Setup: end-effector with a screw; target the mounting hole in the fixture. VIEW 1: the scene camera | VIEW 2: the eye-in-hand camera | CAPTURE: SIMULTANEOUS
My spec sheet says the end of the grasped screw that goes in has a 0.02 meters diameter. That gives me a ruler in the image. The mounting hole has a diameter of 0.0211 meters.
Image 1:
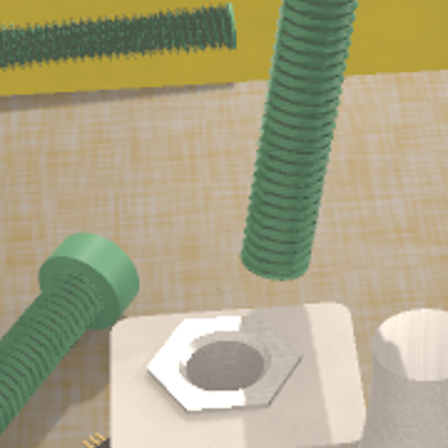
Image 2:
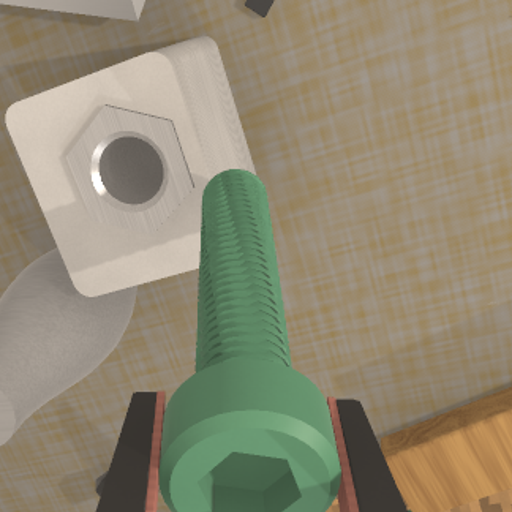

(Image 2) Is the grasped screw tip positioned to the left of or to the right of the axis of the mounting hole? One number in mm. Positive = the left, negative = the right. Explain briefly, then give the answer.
Tip at (234, 199), mounting hole at (129, 172)
Gap along the axis ≈ 7.6 mm
Pushed straight in, it lands at (238, 193)
Its miss has a component of 109.0 px to the right
Scale that way ≈ 3.16 px/mm
Offset = 109.0 / 3.16 = 34.5 mm
Answer: -34.5

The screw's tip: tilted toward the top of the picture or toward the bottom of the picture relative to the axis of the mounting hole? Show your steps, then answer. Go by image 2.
Tip at (234, 199)
50 mm back along its center line: (238, 281)
If it were straight, that would be at (203, 251)
The difference has a component of 29.8 px toward the bottom of the picture
At about 3.94 px/mm, that's 29.8 / 3.94 = 7.6 mm
Its back end leans asin(7.6 / 50) = 9° that way, so its tip points toward the top of the picture
Answer: Up

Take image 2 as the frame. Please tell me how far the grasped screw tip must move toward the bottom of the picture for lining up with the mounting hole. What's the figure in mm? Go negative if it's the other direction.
-4.9

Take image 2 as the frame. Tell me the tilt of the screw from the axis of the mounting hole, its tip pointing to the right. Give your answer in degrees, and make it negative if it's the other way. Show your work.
Tip at (234, 199)
50 mm back along its center line: (238, 281)
If it were straight, that would be at (203, 251)
The difference has a component of 34.9 px to the right
At about 4.08 px/mm, that's 34.9 / 4.08 = 8.6 mm
Its back end leans asin(8.6 / 50) = 10° that way, so its tip points to the left
Answer: -10
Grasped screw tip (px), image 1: (274, 263)
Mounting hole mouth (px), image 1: (224, 360)
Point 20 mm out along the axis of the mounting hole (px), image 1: (219, 304)
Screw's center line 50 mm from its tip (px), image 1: (301, 104)
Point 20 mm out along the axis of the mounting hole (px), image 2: (110, 187)
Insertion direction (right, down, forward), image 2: [0.19, -0.46, 0.87]
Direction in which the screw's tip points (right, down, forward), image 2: [0.02, -0.59, 0.80]
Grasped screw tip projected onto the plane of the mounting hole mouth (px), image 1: (275, 283)
